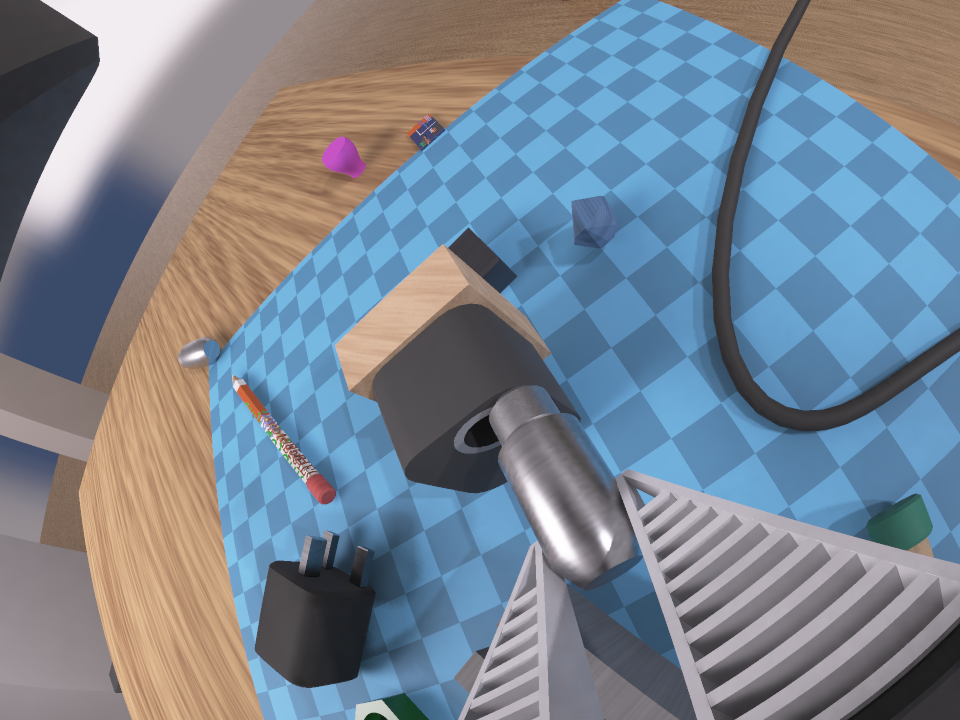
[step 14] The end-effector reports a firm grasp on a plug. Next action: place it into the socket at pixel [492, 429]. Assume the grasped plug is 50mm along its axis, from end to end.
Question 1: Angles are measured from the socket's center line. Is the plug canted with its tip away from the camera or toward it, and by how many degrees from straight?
Tip away from the camera, 5°
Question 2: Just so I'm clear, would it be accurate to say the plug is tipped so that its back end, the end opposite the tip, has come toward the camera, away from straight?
Yes
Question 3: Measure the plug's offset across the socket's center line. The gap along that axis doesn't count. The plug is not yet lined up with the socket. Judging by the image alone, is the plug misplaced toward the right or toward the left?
Toward the right
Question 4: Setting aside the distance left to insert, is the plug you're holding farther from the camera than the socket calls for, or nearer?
Nearer
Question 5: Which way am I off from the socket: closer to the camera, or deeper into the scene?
Closer to the camera.
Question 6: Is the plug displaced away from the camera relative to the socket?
No
